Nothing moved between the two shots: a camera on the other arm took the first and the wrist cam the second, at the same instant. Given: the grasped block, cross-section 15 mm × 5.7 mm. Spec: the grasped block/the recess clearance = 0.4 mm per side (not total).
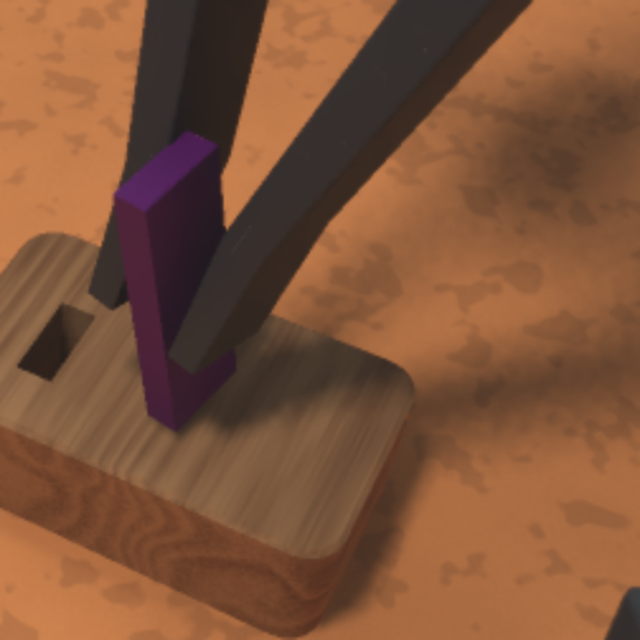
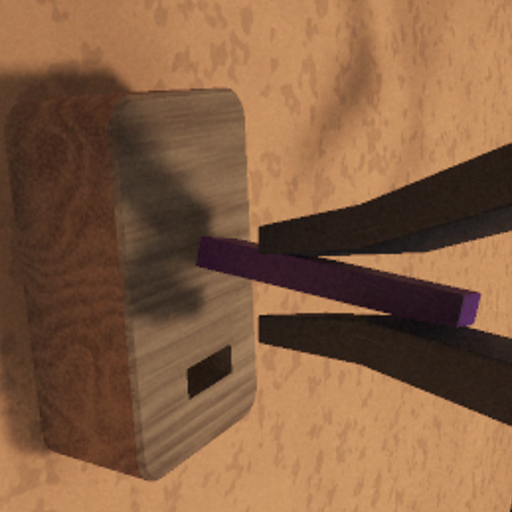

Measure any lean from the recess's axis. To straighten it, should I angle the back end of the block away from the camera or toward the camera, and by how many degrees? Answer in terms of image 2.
Toward the camera, 5.9 degrees
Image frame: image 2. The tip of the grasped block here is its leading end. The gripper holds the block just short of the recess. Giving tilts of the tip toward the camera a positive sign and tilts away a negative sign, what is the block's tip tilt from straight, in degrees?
+5.9°
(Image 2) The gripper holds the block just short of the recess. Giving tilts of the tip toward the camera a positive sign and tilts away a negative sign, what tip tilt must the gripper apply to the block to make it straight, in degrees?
-5.9°
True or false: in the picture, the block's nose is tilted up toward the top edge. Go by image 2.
True
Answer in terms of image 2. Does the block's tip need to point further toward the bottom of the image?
Yes
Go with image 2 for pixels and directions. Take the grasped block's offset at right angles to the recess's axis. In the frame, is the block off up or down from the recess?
up
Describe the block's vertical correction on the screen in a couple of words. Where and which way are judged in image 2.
Move it down
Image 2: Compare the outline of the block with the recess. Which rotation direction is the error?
Clockwise
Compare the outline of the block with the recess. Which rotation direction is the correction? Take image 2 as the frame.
Counterclockwise
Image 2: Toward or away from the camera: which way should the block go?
Away from the camera
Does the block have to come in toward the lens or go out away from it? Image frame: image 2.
out
